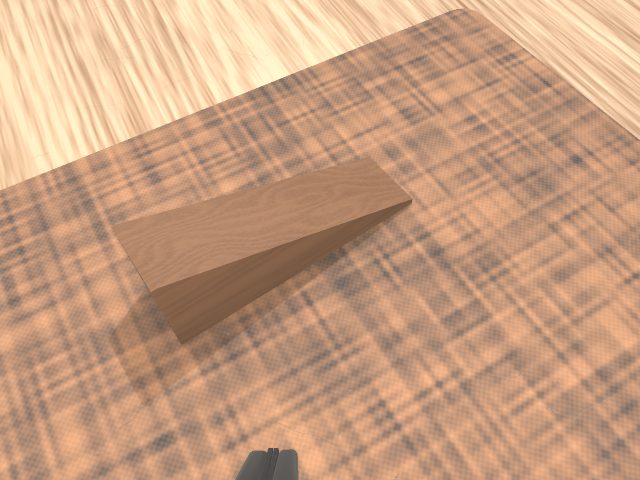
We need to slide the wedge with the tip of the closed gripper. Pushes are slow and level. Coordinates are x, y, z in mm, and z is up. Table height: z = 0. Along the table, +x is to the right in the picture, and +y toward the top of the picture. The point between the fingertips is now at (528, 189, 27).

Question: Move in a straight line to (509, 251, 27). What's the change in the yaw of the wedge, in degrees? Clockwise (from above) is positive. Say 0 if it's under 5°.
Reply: 9

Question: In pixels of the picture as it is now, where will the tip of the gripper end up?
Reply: (223, 256)

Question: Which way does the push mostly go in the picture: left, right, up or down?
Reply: up

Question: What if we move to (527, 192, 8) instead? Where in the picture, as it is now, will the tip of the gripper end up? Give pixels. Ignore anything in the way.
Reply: (275, 465)

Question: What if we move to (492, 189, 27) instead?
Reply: (132, 463)
